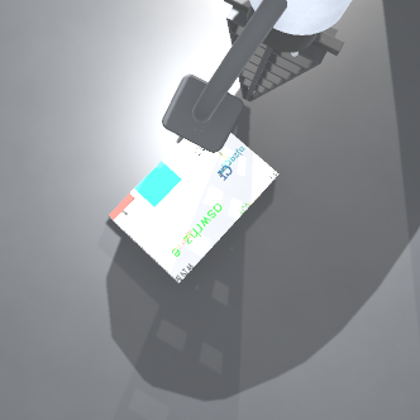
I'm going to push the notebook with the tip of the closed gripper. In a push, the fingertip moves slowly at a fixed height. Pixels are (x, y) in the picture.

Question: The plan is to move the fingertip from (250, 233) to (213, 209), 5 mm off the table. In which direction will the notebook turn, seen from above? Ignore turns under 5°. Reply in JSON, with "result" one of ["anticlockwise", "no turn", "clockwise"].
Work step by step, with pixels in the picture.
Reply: In the picture, it goes mostly left.
The center of mass is at (194, 195).
The push's line passes through the center of mass.
Pushing left, through the center of mass, slides it with almost no turn.
Answer: {"result": "no turn"}
